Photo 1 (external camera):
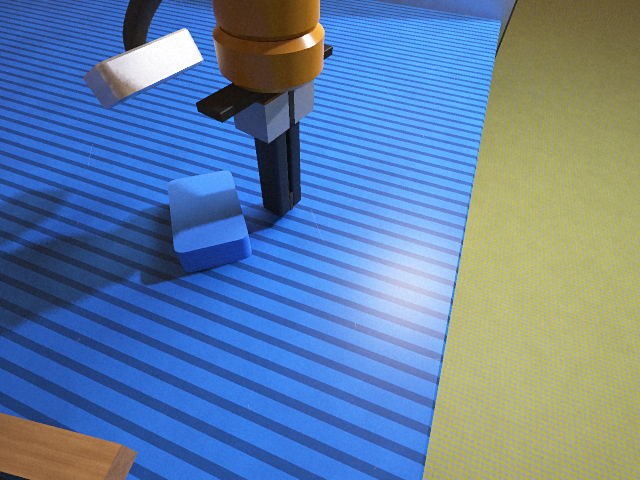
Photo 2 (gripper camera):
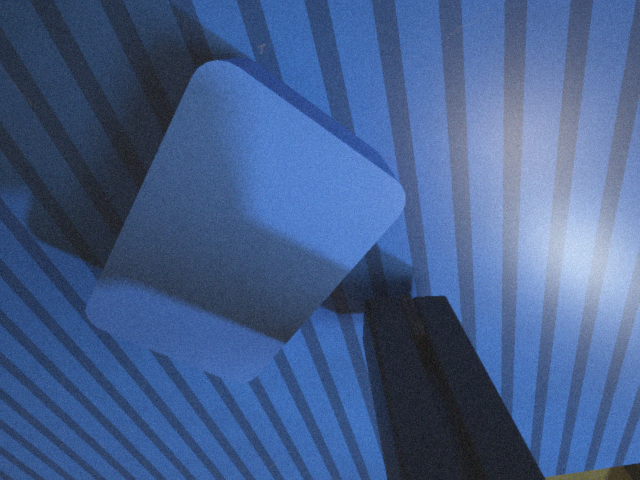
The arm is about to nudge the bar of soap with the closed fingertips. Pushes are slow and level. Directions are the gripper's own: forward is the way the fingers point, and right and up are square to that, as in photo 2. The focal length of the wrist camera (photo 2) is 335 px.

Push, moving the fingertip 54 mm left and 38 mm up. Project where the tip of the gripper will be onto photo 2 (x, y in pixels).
(231, 226)

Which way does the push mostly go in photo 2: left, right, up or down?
left

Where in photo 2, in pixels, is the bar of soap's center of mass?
(240, 240)

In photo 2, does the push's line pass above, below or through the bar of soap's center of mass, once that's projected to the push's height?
Through it

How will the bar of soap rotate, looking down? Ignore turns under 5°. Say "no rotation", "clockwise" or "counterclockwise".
no rotation

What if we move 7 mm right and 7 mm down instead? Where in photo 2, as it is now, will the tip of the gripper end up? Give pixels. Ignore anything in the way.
(420, 331)
